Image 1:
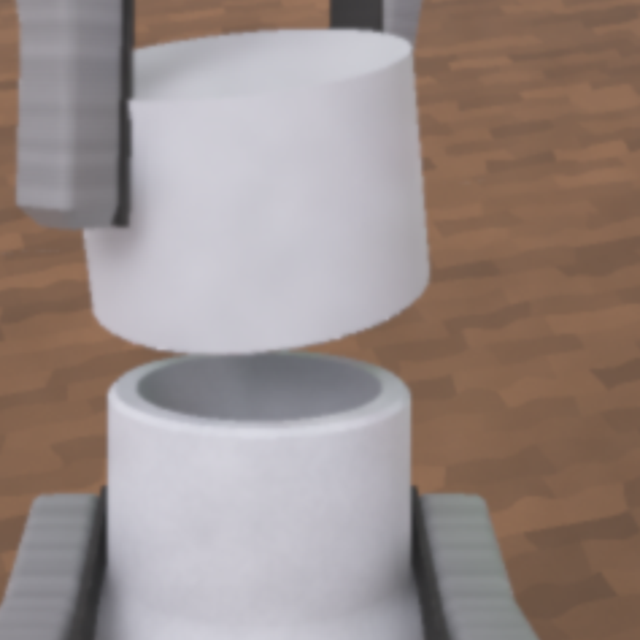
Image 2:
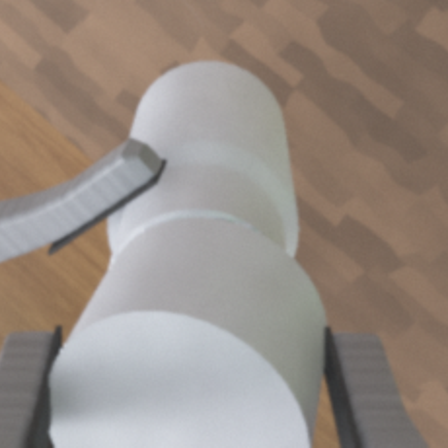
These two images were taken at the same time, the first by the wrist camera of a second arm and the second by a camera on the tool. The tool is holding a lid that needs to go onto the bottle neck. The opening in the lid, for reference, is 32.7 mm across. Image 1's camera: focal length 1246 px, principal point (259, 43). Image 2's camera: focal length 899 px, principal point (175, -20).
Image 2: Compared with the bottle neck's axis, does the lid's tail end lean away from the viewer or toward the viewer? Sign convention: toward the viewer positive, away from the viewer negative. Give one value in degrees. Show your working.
Leading end at (212, 319)
20 mm back along its center line: (181, 406)
If it were straight, that would be at (209, 405)
The difference has a component of 5.8 px away from the viewer
At about 6.3 px/mm, that's 5.8 / 6.3 = 0.9 mm
Its tail end leans asin(0.9 / 20) = 3° that way, so its leading end points toward the viewer
Answer: -3
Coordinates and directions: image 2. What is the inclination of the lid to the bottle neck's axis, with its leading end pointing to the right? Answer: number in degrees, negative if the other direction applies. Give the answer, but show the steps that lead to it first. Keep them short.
Leading end at (212, 319)
20 mm back along its center line: (181, 406)
If it were straight, that would be at (209, 405)
The difference has a component of 27.5 px to the left
At about 7.25 px/mm, that's 27.5 / 7.25 = 3.8 mm
Its tail end leans asin(3.8 / 20) = 11° that way, so its leading end points to the right
Answer: 11
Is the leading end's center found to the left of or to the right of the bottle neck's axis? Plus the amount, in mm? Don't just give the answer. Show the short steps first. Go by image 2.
Leading end at (212, 319), bottle neck at (197, 296)
Gap along the axis ≈ 9.9 mm
Pushed straight on, it lands at (213, 285)
Its miss has a component of 15.2 px to the right
Scale that way ≈ 5.88 px/mm
Offset = 15.2 / 5.88 = 2.6 mm
Answer: right, 2.6 mm
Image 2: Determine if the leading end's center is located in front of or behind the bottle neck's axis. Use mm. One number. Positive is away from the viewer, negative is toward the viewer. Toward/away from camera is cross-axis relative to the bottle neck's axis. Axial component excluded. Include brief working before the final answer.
Image 2: leading end at (212, 319), bottle neck at (197, 296)
Image 1: leading end at (261, 284), bottle neck at (259, 384)
Let g be the gap along the axis, d the offset away from image 2's camera, and s the offset to the right in image 2
s ≈ 2.6 mm
In image 2 it looks 3.3 mm out along the axis: 0.53 g + 0.85 d - 0.01 s = 3.3
In image 1 it looks 10.4 mm out along the axis: 0.97 g - 0.18 d + 0.19 s = 10.4
Solving: g = 9.8 mm, d = -2.2 mm
Answer: -2.2
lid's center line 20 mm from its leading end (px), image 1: (242, 105)
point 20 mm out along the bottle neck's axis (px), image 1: (259, 194)
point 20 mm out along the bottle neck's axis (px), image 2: (192, 371)
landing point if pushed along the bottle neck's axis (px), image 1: (261, 376)
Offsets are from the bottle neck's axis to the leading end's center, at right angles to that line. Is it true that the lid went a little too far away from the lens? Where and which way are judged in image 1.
Yes
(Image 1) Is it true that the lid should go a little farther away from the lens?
No
